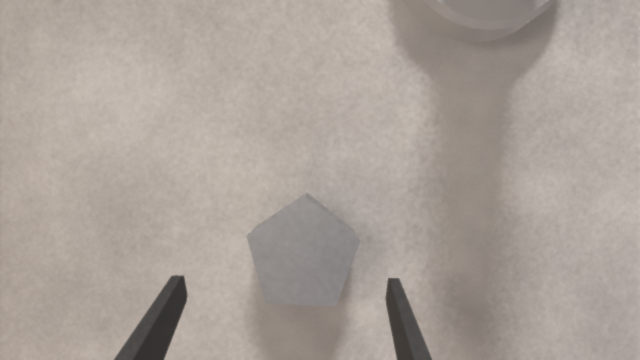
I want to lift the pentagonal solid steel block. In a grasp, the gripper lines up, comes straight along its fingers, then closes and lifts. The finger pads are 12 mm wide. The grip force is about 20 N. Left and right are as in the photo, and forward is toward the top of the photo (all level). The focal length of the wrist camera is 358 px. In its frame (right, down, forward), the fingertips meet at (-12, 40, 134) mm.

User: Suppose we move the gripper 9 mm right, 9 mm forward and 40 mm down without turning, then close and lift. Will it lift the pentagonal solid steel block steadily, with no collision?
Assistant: Yes

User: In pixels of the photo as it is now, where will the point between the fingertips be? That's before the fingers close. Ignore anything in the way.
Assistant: (312, 242)

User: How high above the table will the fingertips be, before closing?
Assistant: 19 mm
